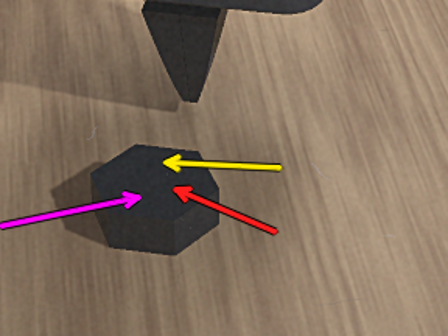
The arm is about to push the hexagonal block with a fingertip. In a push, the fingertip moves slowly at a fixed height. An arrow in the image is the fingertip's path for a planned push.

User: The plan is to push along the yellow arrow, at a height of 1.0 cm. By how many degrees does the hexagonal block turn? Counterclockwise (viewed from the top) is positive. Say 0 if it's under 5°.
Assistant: 28
